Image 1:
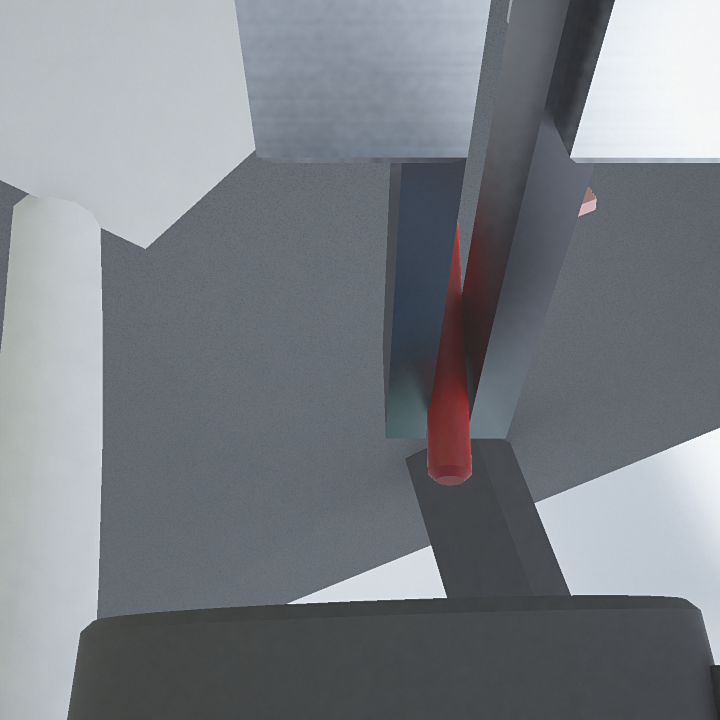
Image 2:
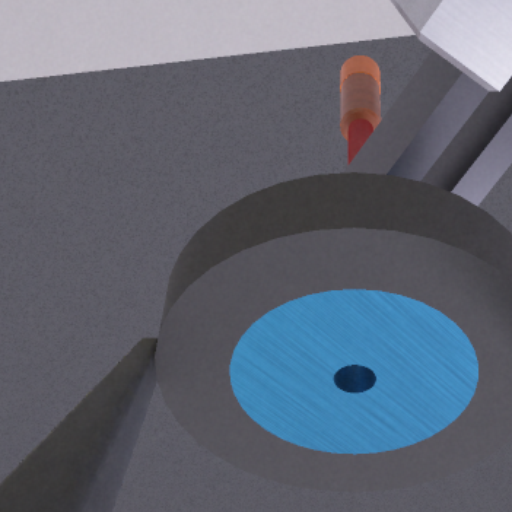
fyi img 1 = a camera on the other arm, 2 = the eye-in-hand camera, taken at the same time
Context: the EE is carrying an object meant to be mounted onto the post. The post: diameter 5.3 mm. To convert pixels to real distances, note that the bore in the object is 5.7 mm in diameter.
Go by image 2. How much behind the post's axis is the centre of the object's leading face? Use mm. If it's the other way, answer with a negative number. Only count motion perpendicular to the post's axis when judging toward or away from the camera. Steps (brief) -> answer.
Image 2: leading end at [354, 319], post at [362, 310]
Image 1: leading end at [386, 614], post at [450, 480]
Let g be the gap along the axis, d the offset away from image 2's camera, and s the offset to the right in image 2
s ≈ -1.2 mm
In image 2 it looks 1.2 mm out along the axis: 0.61 g + 0.79 d + 0.01 s = 1.2
In image 1 it looks 12.3 mm out along the axis: 0.94 g + 0.29 d - 0.16 s = 12.3
Solving: g = 16.3 mm, d = -11.0 mm
=> -11.0

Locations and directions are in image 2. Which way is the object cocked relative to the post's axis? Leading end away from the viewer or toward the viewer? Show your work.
Leading end at [354, 319]
10 mm back along its center line: [354, 372]
If it were straight, that would be at [354, 365]
The difference has a component of 7.2 px away from the viewer
At about 5.67 px/mm, that's 7.2 / 5.67 = 1.3 mm
Its rear end leans asin(1.3 / 10) = 7° that way, so its leading end points toward the viewer
=> Toward
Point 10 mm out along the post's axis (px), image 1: [453, 567]
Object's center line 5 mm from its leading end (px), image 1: [389, 674]
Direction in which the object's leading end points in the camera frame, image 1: [-0.03, -0.90, 0.42]
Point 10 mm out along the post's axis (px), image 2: [363, 350]
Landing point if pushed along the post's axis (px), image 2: [354, 254]
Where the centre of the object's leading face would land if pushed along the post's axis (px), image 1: [389, 452]
